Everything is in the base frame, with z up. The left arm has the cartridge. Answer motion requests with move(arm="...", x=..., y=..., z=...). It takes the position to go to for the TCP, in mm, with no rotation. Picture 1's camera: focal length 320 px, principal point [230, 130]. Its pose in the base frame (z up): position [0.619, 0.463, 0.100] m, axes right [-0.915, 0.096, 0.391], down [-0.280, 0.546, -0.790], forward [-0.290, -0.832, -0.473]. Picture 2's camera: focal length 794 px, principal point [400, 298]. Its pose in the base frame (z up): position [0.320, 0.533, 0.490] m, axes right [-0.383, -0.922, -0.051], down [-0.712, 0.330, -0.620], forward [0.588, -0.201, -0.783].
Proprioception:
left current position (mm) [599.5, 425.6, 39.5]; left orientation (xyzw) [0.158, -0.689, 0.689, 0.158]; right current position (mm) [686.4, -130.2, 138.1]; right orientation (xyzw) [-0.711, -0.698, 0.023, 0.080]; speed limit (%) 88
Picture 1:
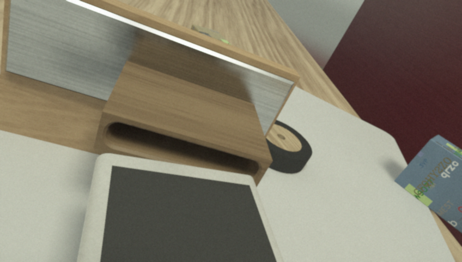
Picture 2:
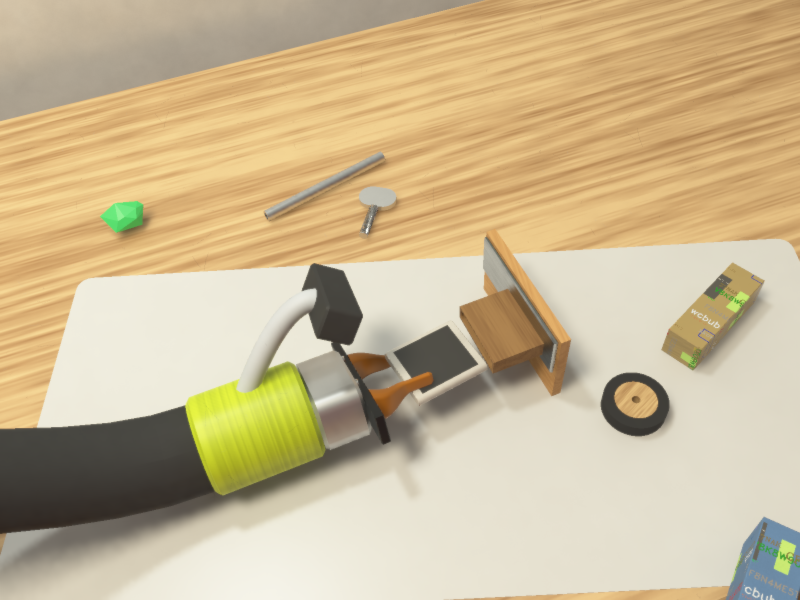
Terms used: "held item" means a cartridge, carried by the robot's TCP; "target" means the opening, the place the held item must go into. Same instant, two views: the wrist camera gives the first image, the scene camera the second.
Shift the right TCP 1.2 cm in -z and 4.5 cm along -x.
move(arm="right", x=641.4, y=-130.2, z=126.1)

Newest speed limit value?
88%
